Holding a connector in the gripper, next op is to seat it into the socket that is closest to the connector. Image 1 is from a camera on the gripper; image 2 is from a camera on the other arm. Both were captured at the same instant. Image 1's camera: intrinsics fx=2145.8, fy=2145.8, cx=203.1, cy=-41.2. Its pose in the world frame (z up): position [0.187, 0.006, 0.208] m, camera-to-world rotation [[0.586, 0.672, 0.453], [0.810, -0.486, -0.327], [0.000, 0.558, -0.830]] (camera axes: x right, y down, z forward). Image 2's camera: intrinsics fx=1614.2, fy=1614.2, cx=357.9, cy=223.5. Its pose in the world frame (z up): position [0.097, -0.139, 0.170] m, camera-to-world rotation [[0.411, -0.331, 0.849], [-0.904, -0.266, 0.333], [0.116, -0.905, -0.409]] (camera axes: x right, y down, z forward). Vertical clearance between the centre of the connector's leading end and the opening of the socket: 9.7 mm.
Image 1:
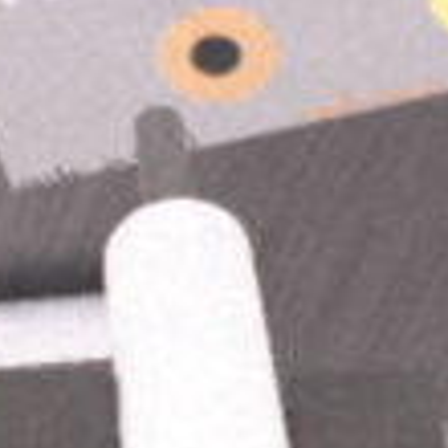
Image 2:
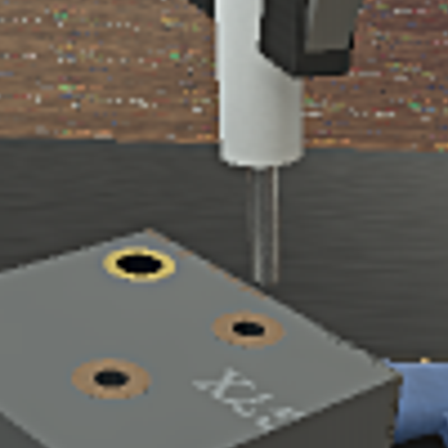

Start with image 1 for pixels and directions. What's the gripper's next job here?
Tilt the connector's rear end 5.5° left and 4.9° away from the camera, pivoting on its leading end. Move the connector 4.6 mm right and 0.5 mm away from the camera. Then push it straight in.
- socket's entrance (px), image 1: [215, 55]
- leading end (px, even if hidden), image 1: [157, 122]
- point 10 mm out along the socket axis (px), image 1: [216, 130]
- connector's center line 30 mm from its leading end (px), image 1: [193, 368]
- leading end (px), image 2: [265, 281]
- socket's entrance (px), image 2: [248, 329]
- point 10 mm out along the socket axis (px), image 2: [254, 264]
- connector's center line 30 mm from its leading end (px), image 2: [259, 62]
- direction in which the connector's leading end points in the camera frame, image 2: [0.01, 0.93, 0.37]
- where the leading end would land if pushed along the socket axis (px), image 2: [259, 345]
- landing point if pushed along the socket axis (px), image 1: [159, 49]

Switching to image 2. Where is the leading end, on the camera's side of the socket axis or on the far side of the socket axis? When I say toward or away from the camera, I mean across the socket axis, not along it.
camera's side

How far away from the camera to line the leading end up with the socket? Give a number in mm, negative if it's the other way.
4.3
